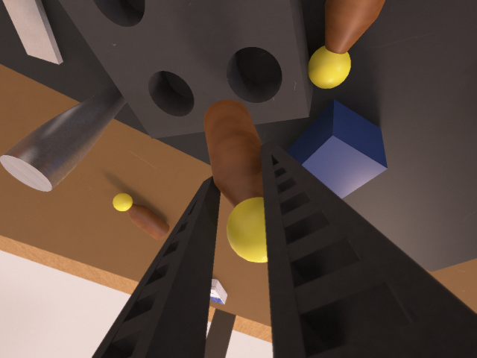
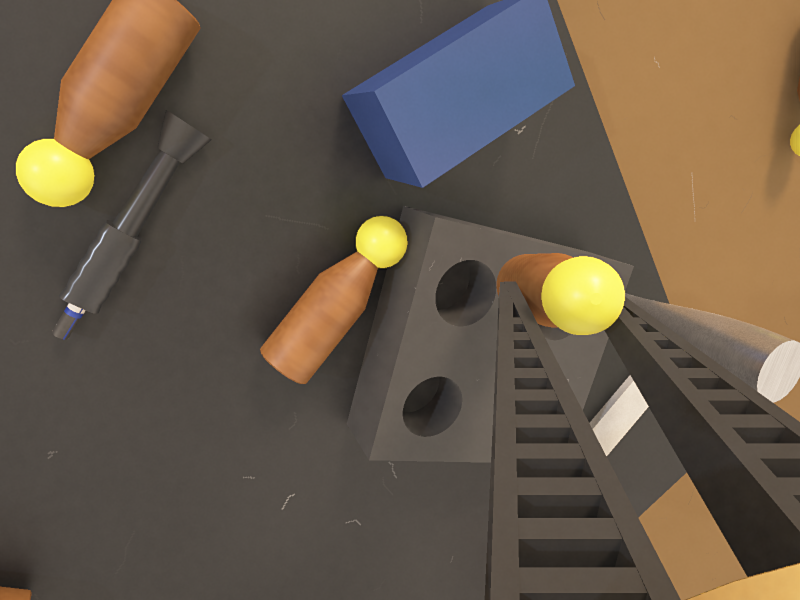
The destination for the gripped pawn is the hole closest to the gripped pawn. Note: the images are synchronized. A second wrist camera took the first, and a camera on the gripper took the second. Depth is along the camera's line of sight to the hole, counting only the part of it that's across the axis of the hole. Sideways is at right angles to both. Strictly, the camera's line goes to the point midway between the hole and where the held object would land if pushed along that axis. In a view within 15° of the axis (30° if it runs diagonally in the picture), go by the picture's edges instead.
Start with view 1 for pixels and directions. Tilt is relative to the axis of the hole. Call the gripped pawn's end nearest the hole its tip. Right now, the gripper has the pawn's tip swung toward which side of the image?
Left

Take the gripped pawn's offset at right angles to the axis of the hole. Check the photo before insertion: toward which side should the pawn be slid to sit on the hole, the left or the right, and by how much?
The right, 2 mm

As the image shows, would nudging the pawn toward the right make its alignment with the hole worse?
No

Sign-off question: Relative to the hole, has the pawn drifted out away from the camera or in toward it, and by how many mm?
Out away from the camera, 14 mm

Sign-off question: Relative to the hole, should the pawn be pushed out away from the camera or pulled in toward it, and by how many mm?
In toward the camera, 14 mm

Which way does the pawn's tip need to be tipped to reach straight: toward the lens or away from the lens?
Toward the lens, by 12°.

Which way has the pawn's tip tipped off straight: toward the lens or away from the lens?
Away from the lens, by 12°.
